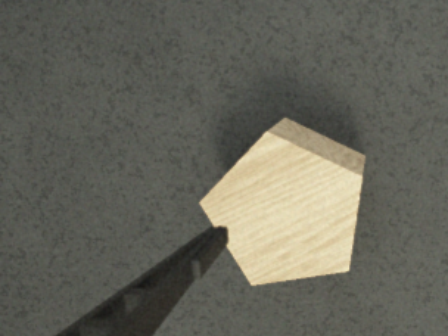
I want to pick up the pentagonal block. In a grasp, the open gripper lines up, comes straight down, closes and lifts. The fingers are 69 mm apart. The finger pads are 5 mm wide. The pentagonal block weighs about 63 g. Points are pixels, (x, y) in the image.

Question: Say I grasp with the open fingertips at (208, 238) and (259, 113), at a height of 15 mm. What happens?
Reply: A finger catches its edge, and pushes it aside.
